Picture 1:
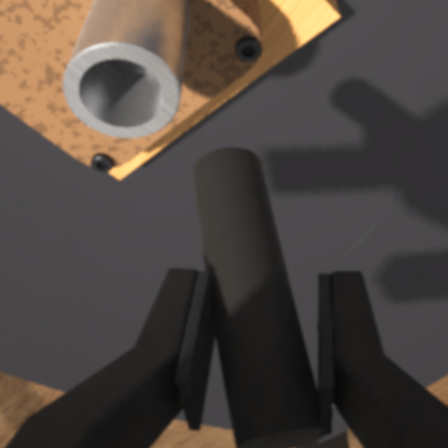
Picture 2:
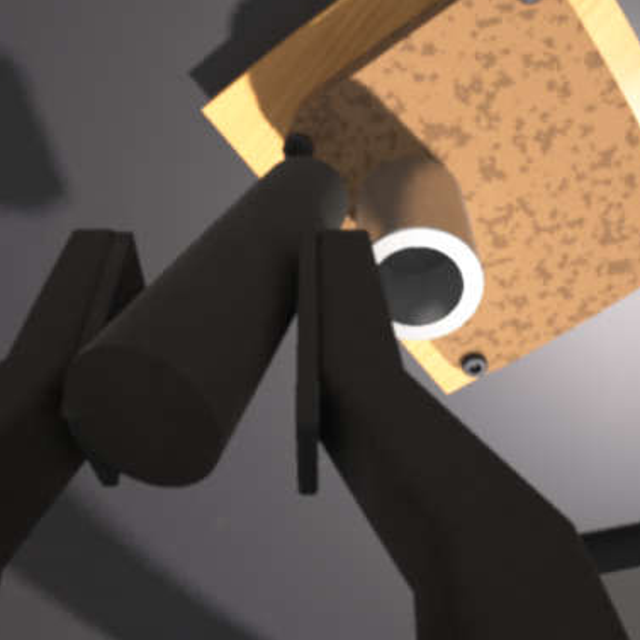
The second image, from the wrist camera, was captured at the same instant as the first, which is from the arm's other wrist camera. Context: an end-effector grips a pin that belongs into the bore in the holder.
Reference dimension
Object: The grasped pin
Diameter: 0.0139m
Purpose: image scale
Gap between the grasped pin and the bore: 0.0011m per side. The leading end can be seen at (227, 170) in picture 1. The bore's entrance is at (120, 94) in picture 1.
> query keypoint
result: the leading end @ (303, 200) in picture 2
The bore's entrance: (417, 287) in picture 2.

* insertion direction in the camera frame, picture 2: [0.10, -0.46, 0.88]
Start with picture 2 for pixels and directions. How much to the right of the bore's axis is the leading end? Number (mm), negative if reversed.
-19.0
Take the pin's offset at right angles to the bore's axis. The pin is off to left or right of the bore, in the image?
Left
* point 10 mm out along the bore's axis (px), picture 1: (112, 130)
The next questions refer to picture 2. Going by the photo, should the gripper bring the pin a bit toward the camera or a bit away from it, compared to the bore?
A bit away from the camera, 16.7 mm.
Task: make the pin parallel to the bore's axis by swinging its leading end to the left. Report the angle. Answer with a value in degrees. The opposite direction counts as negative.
7
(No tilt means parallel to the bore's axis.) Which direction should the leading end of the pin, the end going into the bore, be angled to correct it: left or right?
left
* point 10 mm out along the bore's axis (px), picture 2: (419, 322)
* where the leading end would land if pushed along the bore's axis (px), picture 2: (306, 189)
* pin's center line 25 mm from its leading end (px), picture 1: (247, 281)
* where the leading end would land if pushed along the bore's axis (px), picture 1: (227, 155)
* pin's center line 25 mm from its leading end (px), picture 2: (251, 269)
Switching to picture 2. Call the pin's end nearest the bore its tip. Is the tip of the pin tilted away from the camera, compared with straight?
Yes
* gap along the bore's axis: 4.3 mm
